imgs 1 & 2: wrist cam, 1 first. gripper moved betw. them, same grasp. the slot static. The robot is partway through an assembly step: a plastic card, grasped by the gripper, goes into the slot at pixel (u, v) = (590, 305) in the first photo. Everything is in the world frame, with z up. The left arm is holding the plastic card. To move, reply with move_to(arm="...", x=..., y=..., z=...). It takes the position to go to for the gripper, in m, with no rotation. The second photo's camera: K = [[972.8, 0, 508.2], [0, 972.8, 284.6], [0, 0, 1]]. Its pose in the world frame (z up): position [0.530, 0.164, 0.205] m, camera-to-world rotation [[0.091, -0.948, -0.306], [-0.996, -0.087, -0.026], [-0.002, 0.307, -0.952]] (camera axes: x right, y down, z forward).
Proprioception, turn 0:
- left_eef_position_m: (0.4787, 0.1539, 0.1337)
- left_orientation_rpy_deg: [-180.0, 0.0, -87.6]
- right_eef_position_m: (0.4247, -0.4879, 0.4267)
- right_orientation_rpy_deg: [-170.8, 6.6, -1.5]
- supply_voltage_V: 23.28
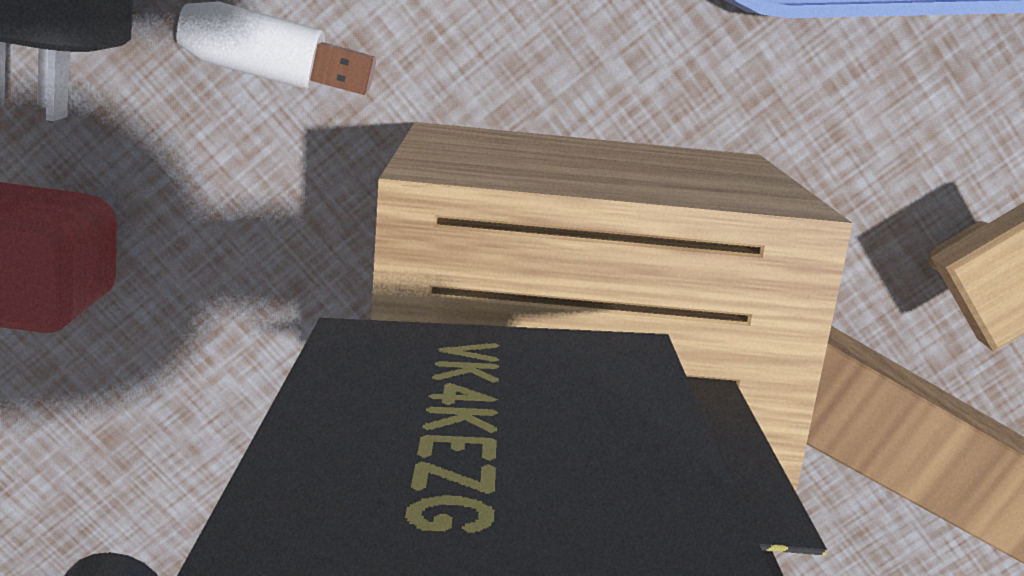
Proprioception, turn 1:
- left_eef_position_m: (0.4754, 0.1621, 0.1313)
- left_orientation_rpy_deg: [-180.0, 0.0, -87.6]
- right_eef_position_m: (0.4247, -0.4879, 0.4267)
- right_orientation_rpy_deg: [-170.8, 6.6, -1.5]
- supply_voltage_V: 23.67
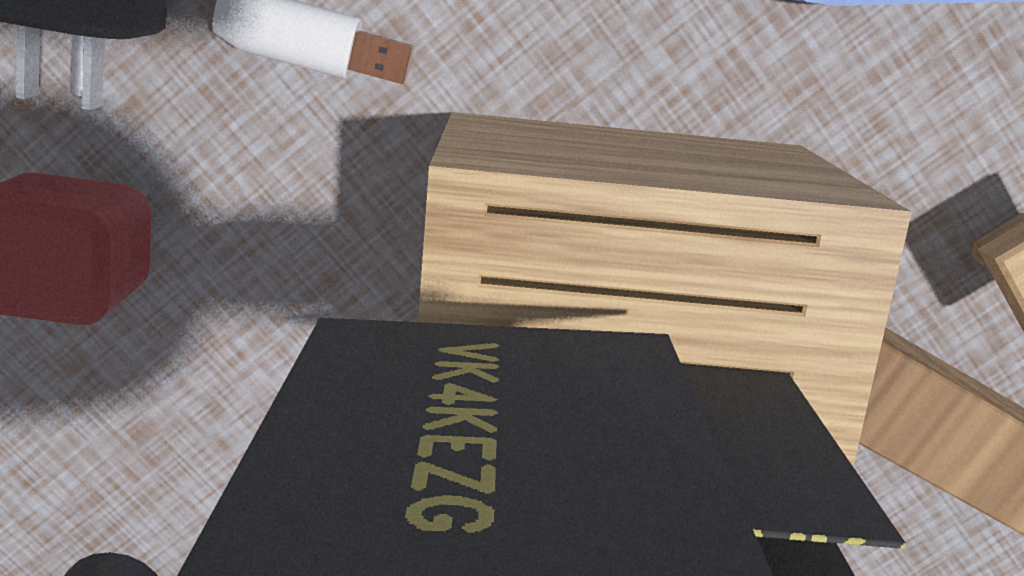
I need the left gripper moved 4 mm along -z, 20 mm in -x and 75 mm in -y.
move_to(arm="left", x=0.4554, y=0.0871, z=0.1273)
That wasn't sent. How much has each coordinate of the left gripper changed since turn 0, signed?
(-0.0033, 0.0082, -0.0024)
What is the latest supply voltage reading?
23.67 V
